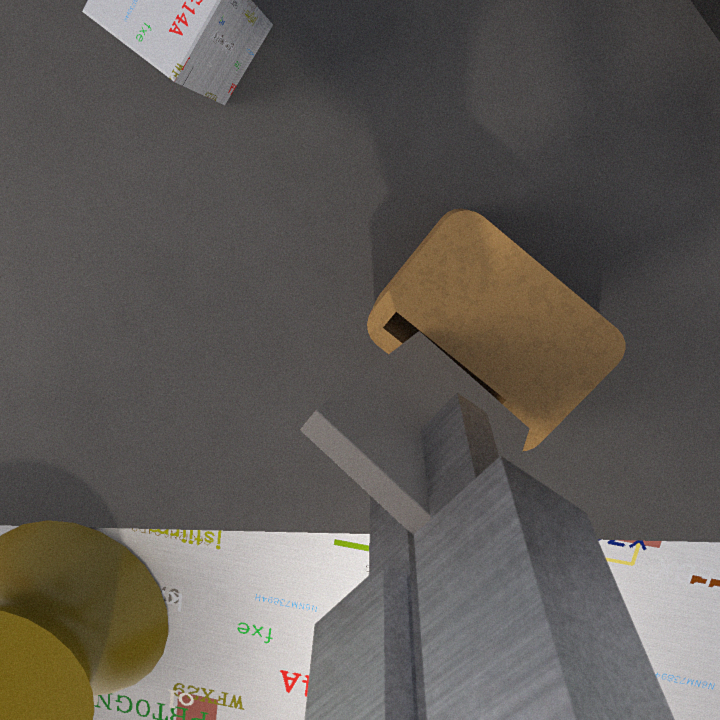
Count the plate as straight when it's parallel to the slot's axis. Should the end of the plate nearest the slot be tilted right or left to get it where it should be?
left

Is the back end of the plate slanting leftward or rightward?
It slants leftward.

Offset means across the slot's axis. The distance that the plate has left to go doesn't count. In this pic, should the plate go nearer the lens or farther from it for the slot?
Nearer

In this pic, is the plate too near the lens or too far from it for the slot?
Too far

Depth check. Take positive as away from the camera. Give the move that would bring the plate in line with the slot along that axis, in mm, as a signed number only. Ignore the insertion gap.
-7.1

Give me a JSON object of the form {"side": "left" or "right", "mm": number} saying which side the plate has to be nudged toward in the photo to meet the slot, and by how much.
{"side": "left", "mm": 6.0}

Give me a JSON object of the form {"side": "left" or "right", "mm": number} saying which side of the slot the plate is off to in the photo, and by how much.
{"side": "right", "mm": 6.0}
